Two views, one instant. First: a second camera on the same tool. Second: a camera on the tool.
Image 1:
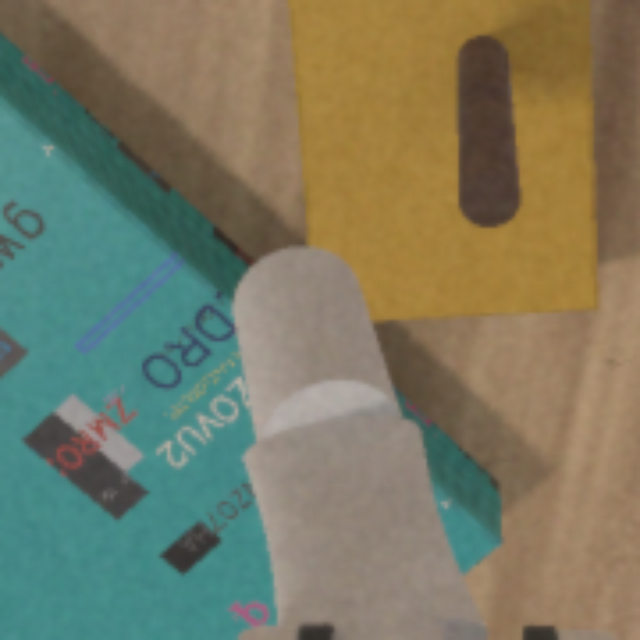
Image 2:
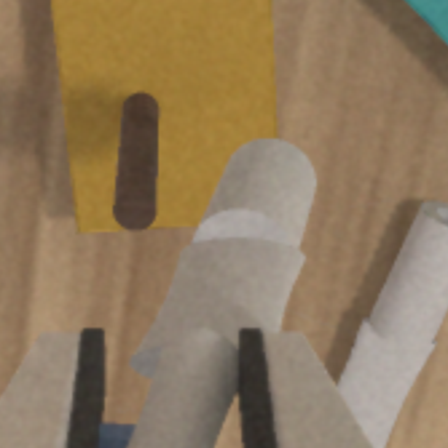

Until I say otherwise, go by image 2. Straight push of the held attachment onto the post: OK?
Not yet. Swing the held attachment's back end 11° right and 2° away from the camera, pivoting on its leading end. Move the held attachment 16.7 mm left and 6.2 mm away from the camera. Then push it straight on.
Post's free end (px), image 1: (489, 199)
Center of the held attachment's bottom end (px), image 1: (297, 302)
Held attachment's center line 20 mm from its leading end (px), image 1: (329, 430)
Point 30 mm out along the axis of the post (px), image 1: (497, 368)
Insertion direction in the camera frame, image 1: [-0.02, -0.31, 0.95]
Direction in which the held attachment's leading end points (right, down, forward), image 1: [-0.22, -0.33, 0.92]
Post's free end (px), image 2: (134, 211)
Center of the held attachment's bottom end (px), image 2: (270, 180)
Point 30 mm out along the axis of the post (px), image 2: (128, 329)
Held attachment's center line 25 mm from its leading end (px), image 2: (237, 268)
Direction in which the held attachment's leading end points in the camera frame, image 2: [0.20, -0.39, 0.90]
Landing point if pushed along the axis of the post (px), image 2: (267, 159)
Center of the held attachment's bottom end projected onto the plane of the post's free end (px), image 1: (303, 269)

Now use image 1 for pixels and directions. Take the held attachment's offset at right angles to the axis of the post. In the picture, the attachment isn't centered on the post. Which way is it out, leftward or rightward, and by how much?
Leftward, 16.0 mm

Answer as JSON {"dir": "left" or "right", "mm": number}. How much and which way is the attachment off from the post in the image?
{"dir": "left", "mm": 16.0}
